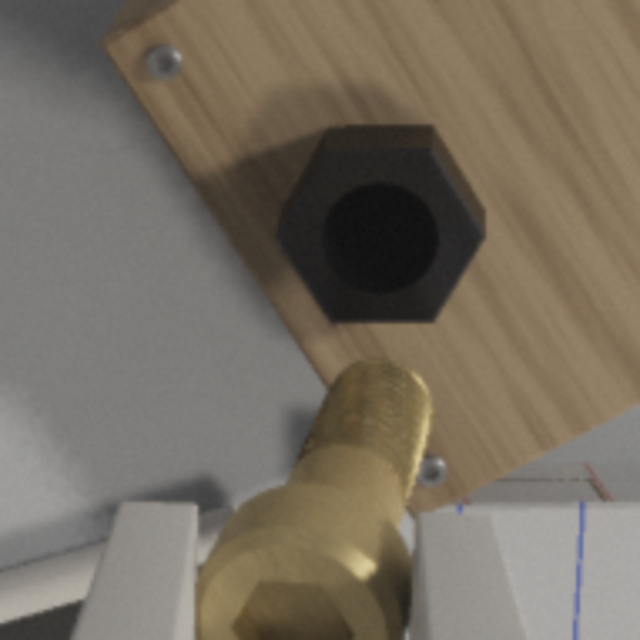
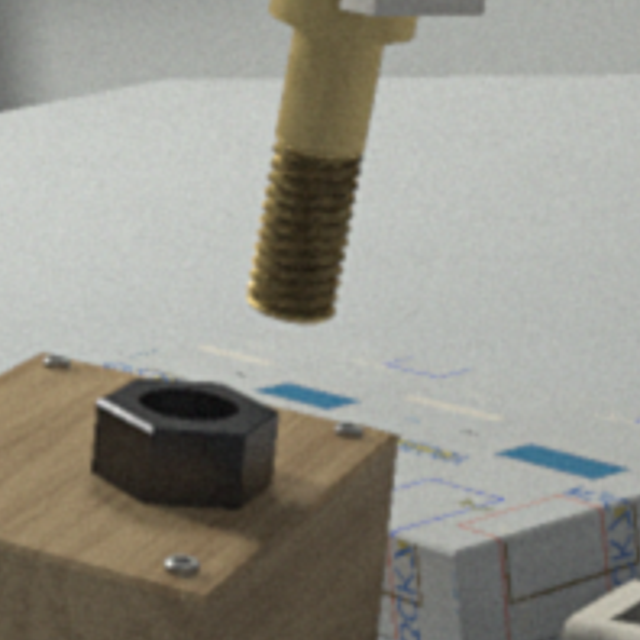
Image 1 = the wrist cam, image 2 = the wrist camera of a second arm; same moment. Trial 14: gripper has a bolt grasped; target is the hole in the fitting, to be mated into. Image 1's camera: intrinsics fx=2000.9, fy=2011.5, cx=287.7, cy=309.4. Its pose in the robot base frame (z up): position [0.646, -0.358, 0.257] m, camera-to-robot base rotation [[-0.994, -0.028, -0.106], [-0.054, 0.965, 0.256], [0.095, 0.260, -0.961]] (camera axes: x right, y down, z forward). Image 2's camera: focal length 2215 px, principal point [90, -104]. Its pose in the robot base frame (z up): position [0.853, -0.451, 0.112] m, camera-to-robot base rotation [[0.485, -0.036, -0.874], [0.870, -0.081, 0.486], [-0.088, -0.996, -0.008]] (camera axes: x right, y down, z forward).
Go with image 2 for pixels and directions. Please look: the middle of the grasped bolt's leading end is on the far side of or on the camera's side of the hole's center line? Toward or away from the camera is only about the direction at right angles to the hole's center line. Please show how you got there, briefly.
Image 2: tip at [289, 307], hole at [188, 404]
Image 1: tip at [380, 407], hole at [379, 238]
Let g be the gap along the axis, d the offset away from image 2's camera, and s the offset to the right in image 2
s ≈ 11.6 mm
In image 2 it looks 13.5 mm out along the axis: 0.95 g + 0.31 d - 0.01 s = 13.5
In image 1 it looks 1.6 mm across the axis (right is positive): 0.83 d - 0.56 s = 1.6
Solving: g = 11.1 mm, d = 9.8 mm
=> Far side

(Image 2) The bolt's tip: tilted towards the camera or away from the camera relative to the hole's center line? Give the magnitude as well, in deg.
Away, 6 deg

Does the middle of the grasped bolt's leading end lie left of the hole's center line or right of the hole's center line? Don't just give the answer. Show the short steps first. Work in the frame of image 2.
Tip at [289, 307], hole at [188, 404]
Gap along the axis ≈ 11.2 mm
Pushed straight in, it lands at [281, 391]
Its miss has a component of 91.1 px right
Scale that way ≈ 7.87 px/mm
Offset = 91.1 / 7.87 = 11.6 mm
=> Right
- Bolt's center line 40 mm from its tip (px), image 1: [310, 586]
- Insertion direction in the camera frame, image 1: [0.07, -0.36, 0.93]
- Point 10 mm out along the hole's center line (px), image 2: [196, 326]
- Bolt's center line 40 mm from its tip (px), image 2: [343, 10]
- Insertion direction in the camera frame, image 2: [-0.09, 0.99, 0.09]
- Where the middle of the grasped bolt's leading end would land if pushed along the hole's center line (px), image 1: [383, 367]
